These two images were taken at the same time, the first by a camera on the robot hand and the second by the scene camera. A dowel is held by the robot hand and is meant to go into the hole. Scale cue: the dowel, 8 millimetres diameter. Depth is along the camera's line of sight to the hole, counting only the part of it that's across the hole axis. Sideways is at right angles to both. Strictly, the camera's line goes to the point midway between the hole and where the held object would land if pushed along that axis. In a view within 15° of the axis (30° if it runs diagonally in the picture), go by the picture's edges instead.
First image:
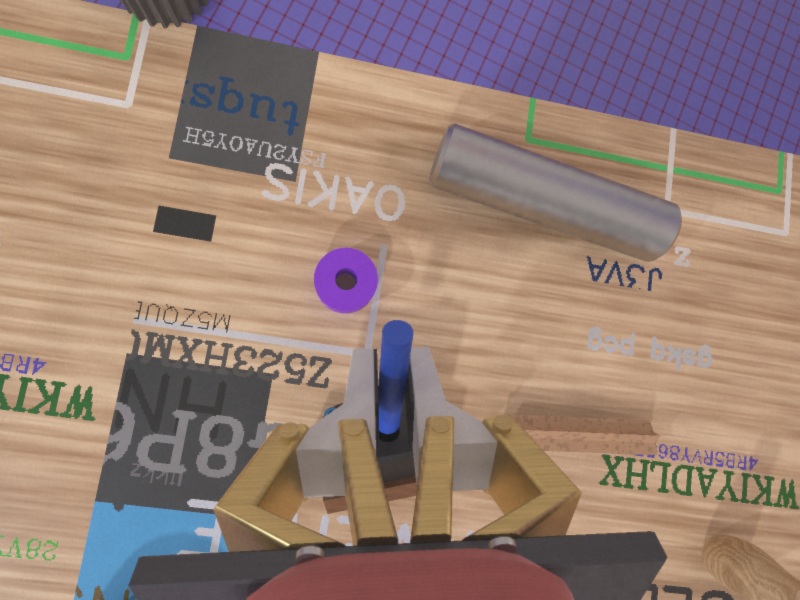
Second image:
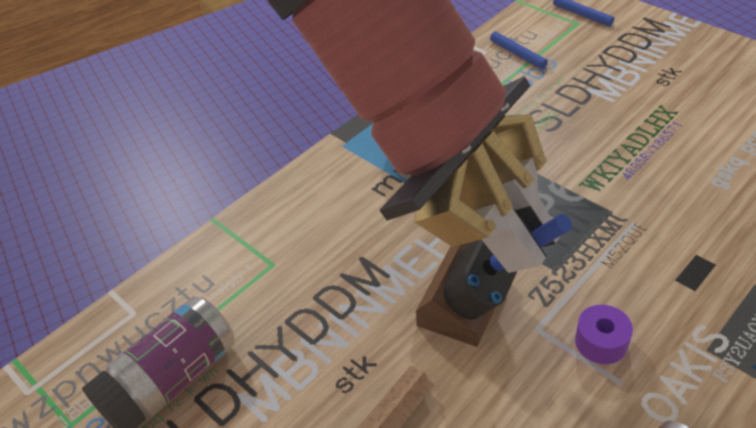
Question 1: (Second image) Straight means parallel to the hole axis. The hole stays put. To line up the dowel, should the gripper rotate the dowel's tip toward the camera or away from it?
Rotate the tip 2° toward the camera.

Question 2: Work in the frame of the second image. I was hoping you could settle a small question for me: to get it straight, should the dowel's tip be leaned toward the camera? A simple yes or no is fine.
Yes

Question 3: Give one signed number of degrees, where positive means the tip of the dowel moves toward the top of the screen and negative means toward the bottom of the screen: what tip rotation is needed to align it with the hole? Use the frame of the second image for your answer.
-2

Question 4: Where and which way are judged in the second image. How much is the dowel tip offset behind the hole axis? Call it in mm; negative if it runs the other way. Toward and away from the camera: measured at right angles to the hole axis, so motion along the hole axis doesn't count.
0.1
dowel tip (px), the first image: (387, 422)
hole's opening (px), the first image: (387, 430)
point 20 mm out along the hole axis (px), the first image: (387, 404)
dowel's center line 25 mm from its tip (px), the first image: (392, 384)
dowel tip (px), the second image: (497, 262)
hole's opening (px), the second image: (490, 267)
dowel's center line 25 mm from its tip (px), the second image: (528, 244)
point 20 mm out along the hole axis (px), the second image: (513, 251)
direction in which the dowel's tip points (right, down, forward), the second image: [-0.42, 0.38, 0.82]
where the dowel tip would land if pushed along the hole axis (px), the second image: (490, 267)
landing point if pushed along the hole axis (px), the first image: (387, 430)

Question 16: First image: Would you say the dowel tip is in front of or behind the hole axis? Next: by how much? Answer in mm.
0.1 mm behind
